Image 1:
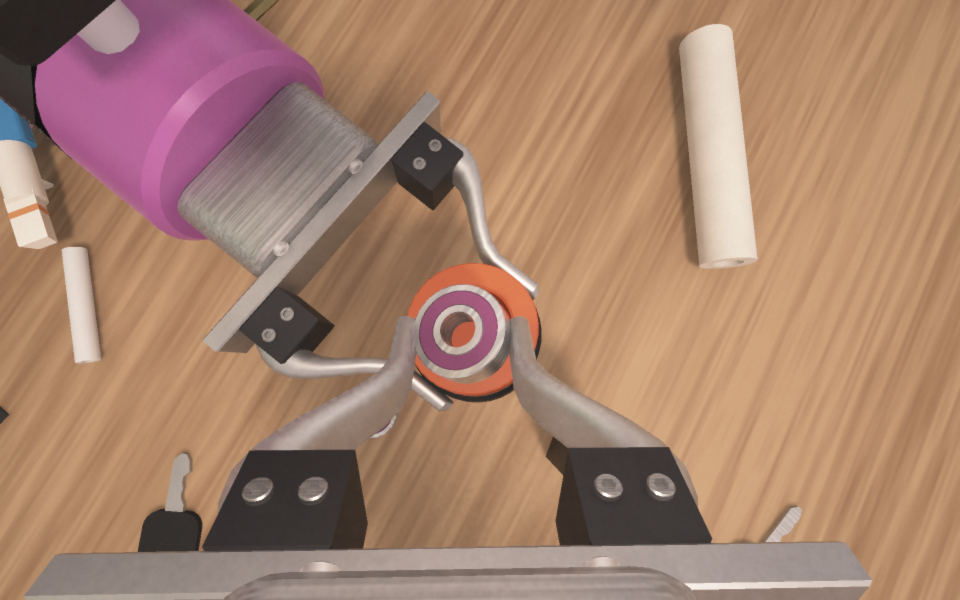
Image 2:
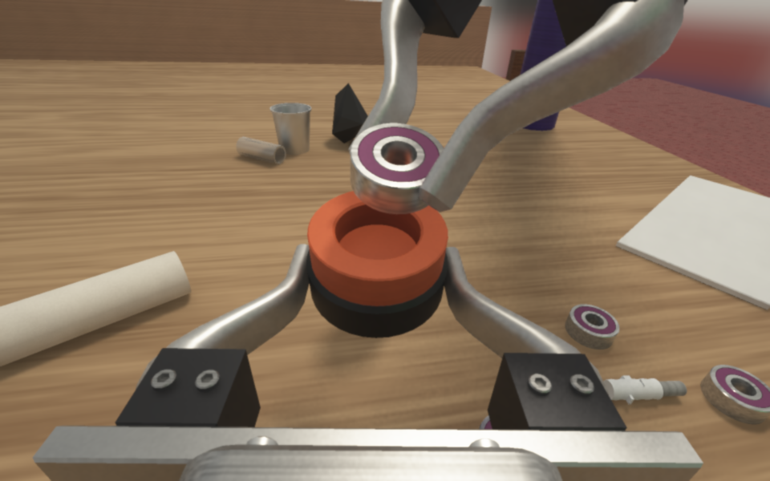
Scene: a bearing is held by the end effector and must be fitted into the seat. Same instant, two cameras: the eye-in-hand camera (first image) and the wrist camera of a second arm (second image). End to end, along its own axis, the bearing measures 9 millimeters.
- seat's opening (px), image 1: (471, 326)
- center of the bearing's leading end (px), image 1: (468, 338)
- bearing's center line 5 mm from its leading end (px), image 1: (462, 333)
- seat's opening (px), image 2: (378, 227)
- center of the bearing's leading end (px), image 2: (395, 179)
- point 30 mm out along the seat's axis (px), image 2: (380, 126)
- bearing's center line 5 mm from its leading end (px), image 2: (397, 165)
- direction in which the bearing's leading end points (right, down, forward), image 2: [-0.08, 0.59, 0.81]
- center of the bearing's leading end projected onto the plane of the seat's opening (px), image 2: (393, 218)
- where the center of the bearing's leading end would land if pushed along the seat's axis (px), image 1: (472, 345)
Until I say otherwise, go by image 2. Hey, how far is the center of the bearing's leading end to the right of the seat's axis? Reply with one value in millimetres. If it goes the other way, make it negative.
4
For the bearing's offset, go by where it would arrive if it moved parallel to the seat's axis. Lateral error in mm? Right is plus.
4 mm
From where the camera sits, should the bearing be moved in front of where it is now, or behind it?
in front
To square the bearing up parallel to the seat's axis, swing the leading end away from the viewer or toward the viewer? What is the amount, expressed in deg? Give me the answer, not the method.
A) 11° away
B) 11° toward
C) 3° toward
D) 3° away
B
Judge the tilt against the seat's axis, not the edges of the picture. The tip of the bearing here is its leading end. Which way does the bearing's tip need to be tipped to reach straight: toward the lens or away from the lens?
Toward the lens, by 11°.
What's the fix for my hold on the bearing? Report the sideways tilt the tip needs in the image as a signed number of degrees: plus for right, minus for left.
3°
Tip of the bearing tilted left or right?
Left
